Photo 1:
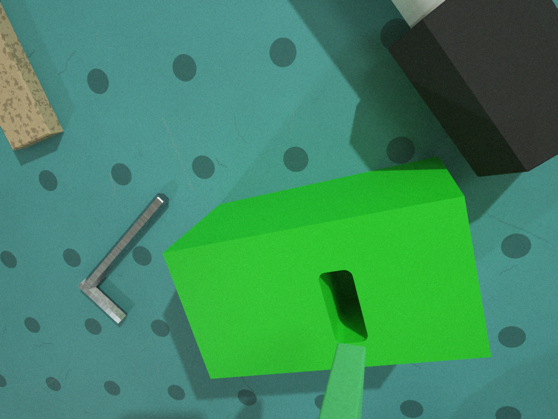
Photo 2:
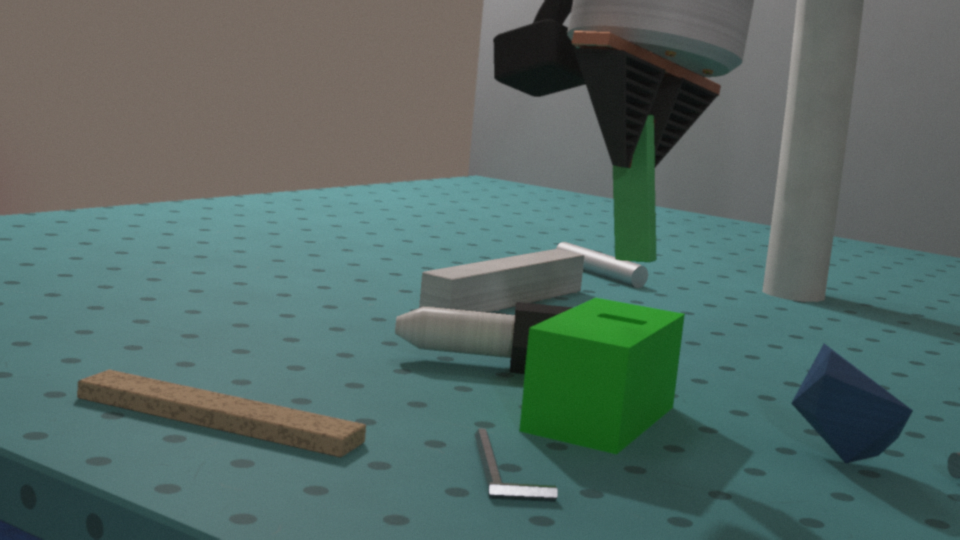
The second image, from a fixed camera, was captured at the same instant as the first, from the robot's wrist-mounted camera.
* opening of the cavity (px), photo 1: (343, 307)
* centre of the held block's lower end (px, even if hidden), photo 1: (349, 384)
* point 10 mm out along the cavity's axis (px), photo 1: (340, 328)
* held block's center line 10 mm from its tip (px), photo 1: (344, 413)
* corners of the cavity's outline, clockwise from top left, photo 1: (316, 273), (350, 268), (369, 341), (336, 344)
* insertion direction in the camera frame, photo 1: [0.23, -0.32, 0.92]
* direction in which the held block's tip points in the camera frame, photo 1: [0.26, -0.18, 0.95]
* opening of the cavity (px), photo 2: (622, 319)
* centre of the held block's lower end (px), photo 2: (635, 260)
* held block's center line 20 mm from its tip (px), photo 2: (634, 218)
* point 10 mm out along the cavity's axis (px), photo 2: (624, 298)
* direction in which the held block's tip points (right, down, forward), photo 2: [0.04, 0.99, 0.12]
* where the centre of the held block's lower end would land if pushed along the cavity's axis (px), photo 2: (628, 318)
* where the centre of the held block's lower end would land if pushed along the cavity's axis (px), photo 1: (356, 313)
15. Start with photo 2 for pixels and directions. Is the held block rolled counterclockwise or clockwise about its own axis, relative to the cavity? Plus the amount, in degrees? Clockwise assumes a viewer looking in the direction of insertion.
15.4° clockwise
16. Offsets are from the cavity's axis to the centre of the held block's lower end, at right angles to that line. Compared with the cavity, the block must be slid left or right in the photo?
Left
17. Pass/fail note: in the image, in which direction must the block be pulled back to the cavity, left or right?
Left
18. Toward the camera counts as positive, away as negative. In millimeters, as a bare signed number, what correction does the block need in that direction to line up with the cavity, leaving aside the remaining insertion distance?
2.3
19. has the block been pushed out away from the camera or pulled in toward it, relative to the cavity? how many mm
pushed out away from the camera, 2.3 mm
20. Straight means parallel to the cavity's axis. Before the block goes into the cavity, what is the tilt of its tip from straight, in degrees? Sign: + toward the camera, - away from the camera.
+2.6°
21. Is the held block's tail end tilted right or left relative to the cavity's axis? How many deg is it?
7.9° left
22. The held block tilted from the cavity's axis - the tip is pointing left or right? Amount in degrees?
7.9° right
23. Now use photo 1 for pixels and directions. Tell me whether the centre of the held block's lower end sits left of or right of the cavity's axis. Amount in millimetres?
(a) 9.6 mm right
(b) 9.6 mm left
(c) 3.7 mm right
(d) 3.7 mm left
c
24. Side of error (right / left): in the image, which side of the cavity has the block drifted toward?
Right
